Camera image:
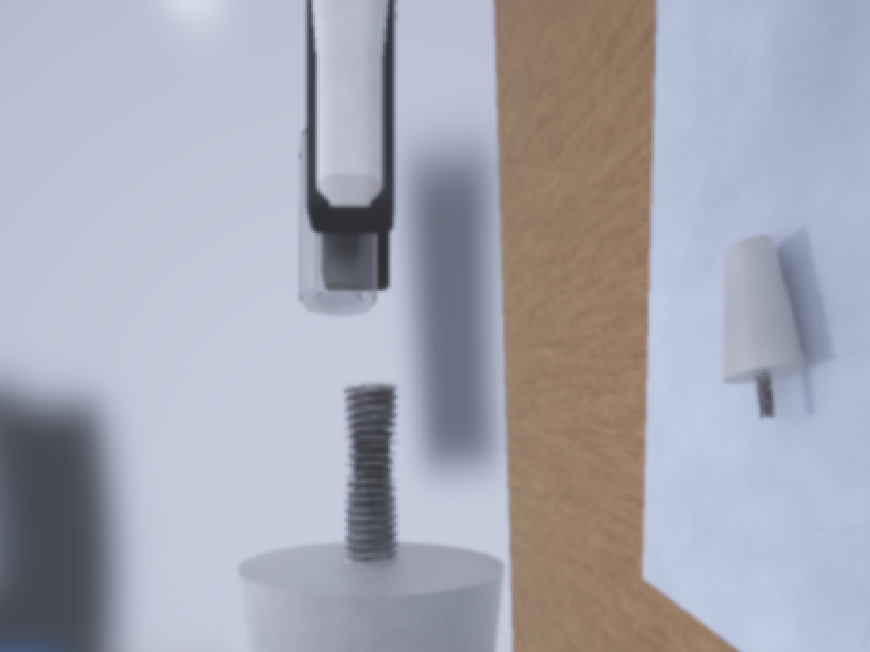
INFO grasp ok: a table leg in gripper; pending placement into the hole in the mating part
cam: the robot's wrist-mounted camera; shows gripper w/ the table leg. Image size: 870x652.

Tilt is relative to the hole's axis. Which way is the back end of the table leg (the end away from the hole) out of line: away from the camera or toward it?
Away from the camera
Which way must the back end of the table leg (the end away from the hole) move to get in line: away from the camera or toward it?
Toward it
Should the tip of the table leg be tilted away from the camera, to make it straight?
Yes
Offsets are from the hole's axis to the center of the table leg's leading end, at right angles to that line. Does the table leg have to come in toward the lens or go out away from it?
out
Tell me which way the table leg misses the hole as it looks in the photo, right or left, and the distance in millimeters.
Right, 4.0 millimeters
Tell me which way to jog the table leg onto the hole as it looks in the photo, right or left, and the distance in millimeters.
Left, 4.0 millimeters
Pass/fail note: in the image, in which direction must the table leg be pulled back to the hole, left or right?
Left
